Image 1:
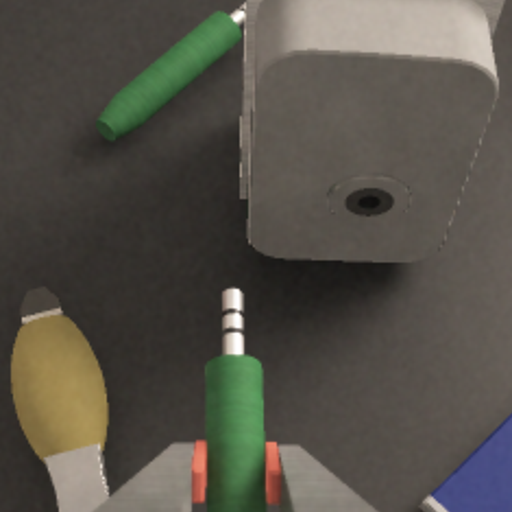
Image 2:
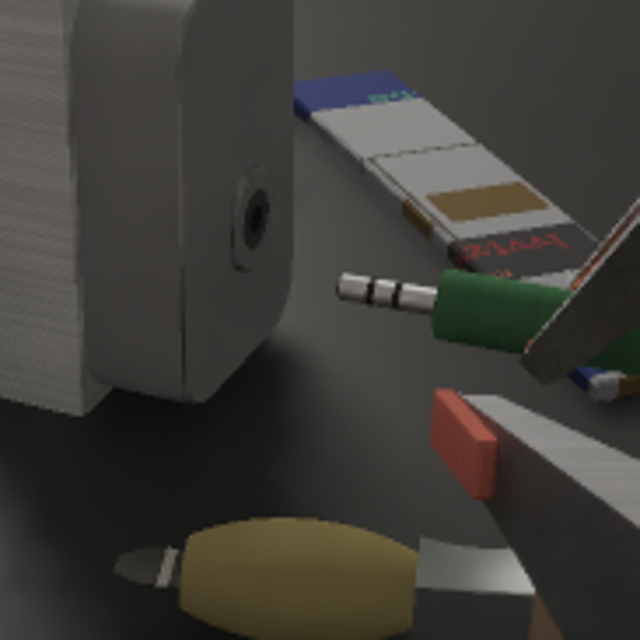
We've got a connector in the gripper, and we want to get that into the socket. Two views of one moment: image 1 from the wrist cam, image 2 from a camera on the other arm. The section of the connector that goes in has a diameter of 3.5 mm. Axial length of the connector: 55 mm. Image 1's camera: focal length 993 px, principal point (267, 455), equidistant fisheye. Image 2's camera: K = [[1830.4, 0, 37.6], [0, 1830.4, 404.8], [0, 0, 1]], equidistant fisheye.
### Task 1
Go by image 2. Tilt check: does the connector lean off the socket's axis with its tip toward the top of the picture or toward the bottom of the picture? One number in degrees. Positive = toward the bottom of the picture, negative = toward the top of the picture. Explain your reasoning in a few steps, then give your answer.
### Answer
Tip at (339, 286)
30 mm back along its center line: (564, 325)
If it were straight, that would be at (562, 332)
The difference has a component of 7.2 px toward the top of the picture
At about 8.07 px/mm, that's 7.2 / 8.07 = 0.9 mm
Its tail end leans asin(0.9 / 30) = 2° that way, so its tip points toward the bottom of the picture
Answer: +2
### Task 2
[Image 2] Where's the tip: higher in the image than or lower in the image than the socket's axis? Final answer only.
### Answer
lower
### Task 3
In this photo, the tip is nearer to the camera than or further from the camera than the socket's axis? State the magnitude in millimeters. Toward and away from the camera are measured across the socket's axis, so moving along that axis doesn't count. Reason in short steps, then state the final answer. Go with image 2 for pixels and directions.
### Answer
Image 2: tip at (339, 286), socket at (255, 219)
Image 1: tip at (232, 291), socket at (369, 202)
Let g be the gap along the axis, d the offset away from image 2's camera, and s the offset downward in image 2
s ≈ 6.8 mm
In image 2 it looks 12.2 mm out along the axis: 0.93 g + 0.37 d - 0.01 s = 12.2
In image 1 it looks -23.7 mm across the axis (right is positive): 0.8 d - 0.6 s = -23.7
Solving: g = 22.9 mm, d = -24.5 mm
Answer: 24.5 mm nearer
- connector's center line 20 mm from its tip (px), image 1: (234, 401)
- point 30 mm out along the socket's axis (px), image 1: (376, 347)
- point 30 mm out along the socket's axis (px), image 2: (450, 256)
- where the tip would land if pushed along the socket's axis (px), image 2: (180, 254)
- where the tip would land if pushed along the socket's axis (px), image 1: (234, 180)
